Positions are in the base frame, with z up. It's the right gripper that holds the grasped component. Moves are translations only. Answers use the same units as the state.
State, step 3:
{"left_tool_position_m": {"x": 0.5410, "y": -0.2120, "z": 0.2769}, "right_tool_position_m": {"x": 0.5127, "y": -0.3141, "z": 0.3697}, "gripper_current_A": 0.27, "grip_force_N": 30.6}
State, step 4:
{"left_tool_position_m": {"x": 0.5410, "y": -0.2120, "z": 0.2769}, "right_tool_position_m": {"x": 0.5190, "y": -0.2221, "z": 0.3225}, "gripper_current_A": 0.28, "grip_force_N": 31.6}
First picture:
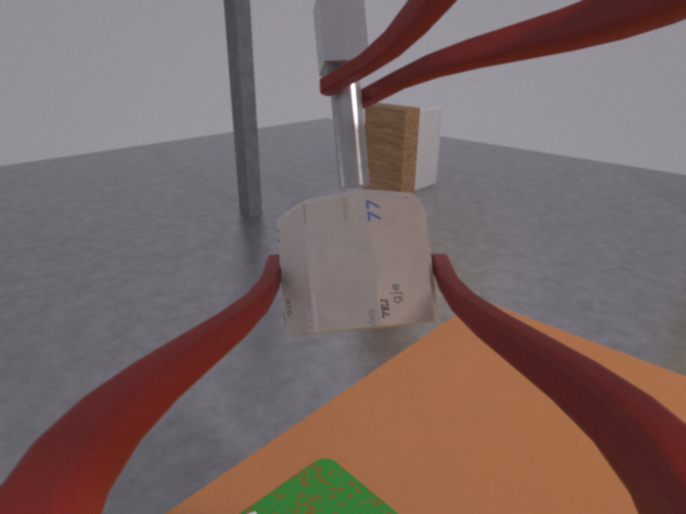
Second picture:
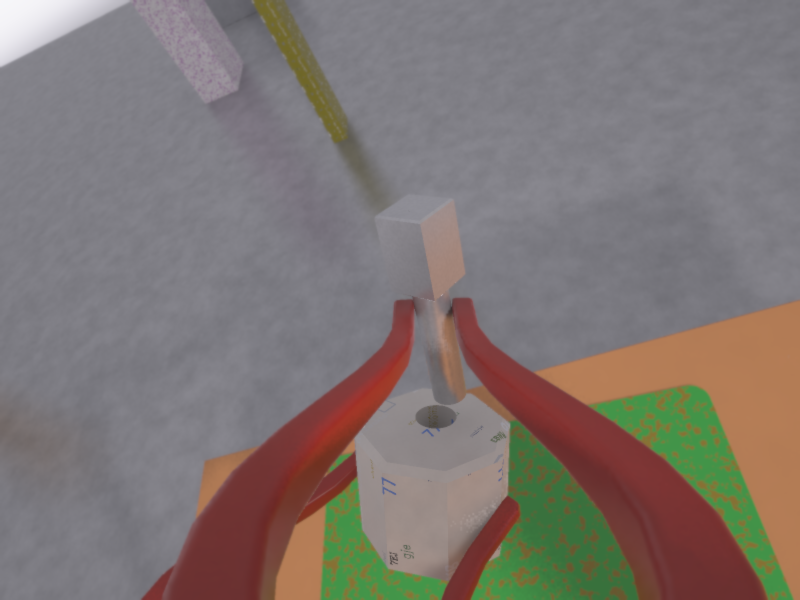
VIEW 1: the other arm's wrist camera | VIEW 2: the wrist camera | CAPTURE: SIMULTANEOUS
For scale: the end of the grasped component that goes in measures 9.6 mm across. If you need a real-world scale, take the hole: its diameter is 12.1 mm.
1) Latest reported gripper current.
0.28 A
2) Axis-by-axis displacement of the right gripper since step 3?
{"x": 0.0063, "y": 0.0920, "z": -0.0472}
